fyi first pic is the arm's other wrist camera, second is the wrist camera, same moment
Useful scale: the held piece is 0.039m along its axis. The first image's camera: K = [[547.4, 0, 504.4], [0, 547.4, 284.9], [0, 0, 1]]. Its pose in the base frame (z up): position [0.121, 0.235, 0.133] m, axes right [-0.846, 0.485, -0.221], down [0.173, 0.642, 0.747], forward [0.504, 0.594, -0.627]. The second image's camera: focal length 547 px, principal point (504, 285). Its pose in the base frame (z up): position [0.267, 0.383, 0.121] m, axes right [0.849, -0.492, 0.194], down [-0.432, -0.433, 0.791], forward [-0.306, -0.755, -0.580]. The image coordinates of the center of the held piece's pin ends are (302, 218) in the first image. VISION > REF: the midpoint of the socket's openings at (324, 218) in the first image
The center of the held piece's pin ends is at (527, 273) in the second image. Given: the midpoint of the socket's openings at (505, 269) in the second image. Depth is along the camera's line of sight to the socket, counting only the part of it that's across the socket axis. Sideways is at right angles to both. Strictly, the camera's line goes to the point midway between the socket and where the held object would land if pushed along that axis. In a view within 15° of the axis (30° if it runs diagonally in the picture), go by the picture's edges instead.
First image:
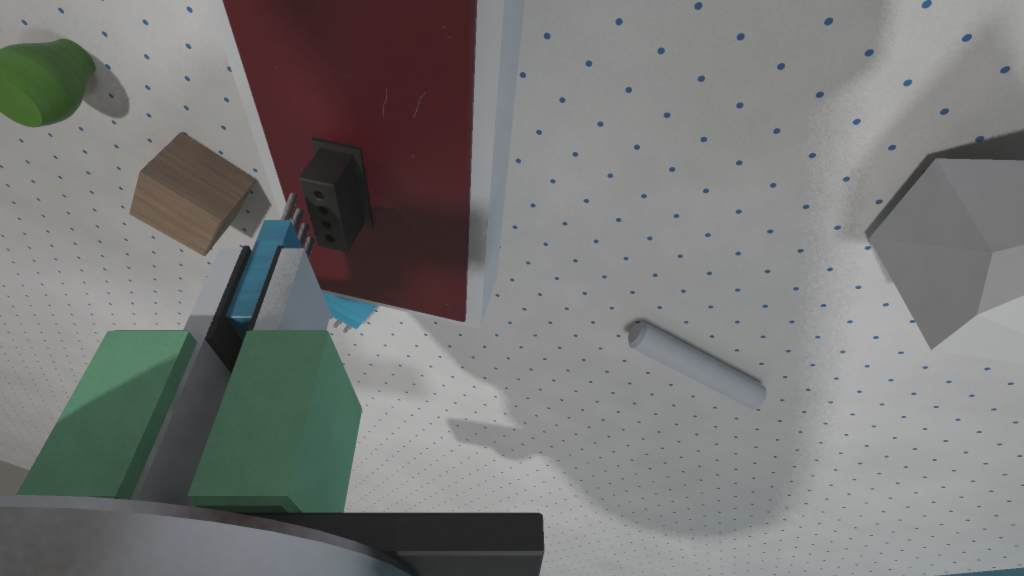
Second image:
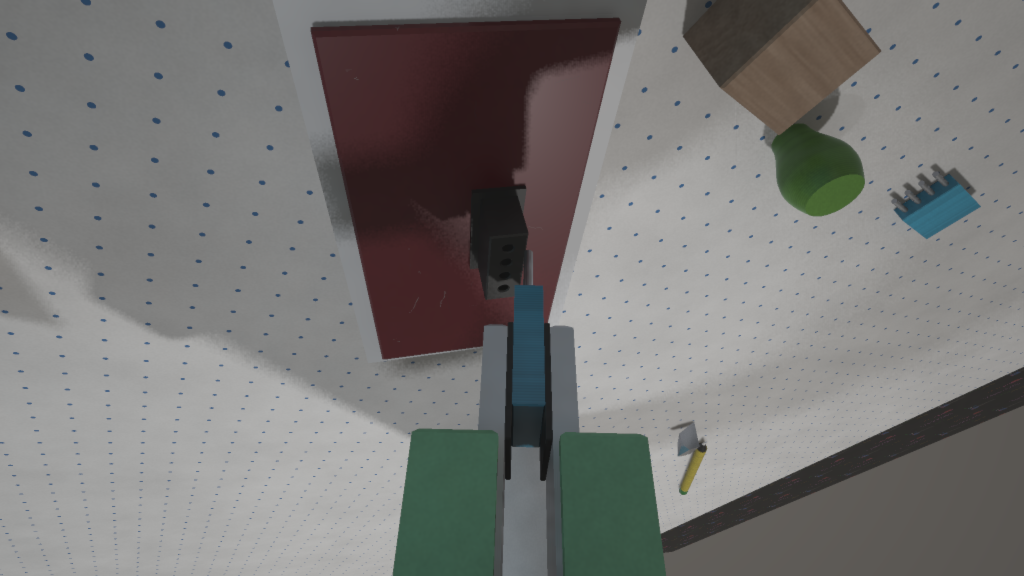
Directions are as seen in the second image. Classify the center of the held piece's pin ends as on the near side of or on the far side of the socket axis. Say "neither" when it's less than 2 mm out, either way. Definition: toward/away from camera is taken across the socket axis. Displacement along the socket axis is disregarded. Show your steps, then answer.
The second image: tip at (527, 273), socket at (505, 269)
The first image: tip at (302, 218), socket at (324, 218)
Let g be the gap along the axis, d the offset away from the second image's camera, and s the offset to the right in the second image
s ≈ 4.9 mm
In the second image it looks 2.1 mm out along the axis: 0.8 g + 0.6 d - 0.01 s = 2.1
In the first image it looks 2.9 mm out along the axis: 0.79 g - 0.43 d + 0.43 s = 2.9
Solving: g = 1.7 mm, d = 1.3 mm
Final answer: neither

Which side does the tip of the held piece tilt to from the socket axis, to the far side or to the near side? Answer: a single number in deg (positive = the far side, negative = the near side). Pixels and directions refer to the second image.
3

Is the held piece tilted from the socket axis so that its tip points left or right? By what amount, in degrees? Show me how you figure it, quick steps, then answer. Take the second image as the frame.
Tip at (527, 273)
30 mm back along its center line: (527, 386)
If it were straight, that would be at (558, 384)
The difference has a component of 31.0 px left
At about 4.8 px/mm, that's 31.0 / 4.8 = 6.5 mm
Its tail end leans asin(6.5 / 30) = 13° that way, so its tip points right
Final answer: right, 13°

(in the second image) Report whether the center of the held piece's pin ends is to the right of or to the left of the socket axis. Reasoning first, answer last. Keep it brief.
Tip at (527, 273), socket at (505, 269)
Gap along the axis ≈ 1.7 mm
Pushed straight in, it lands at (526, 267)
Its miss has a component of 20.2 px right
Scale that way ≈ 4.14 px/mm
Offset = 20.2 / 4.14 = 4.9 mm
Final answer: right

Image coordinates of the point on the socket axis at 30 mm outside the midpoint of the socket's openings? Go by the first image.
(266, 308)

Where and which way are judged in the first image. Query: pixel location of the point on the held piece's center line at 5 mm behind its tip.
(298, 232)

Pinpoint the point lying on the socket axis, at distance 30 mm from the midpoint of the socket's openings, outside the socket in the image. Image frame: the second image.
(533, 380)

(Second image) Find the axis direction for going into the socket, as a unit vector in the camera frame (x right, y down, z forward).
[-0.19, -0.79, 0.58]

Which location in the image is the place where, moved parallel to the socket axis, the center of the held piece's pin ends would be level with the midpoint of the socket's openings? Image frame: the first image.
(305, 214)
